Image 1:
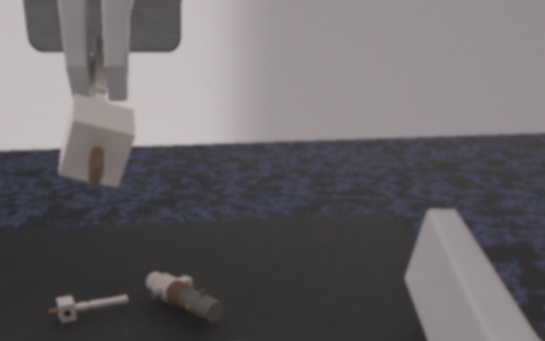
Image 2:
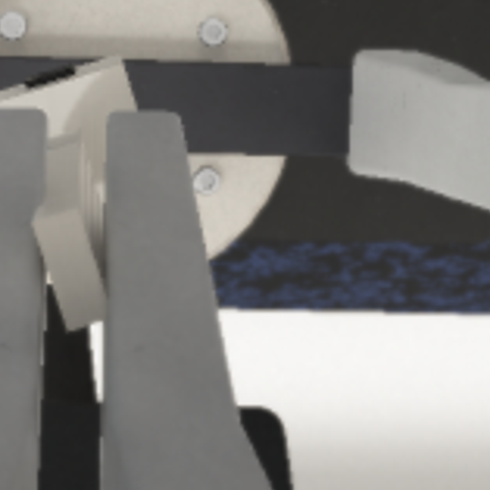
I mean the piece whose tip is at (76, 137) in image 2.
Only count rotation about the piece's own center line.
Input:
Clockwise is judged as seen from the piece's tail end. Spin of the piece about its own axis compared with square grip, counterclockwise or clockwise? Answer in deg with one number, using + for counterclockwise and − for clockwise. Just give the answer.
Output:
19
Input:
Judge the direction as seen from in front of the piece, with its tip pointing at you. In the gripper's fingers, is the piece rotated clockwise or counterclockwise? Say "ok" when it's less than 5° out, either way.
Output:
clockwise
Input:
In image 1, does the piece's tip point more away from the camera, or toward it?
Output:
toward
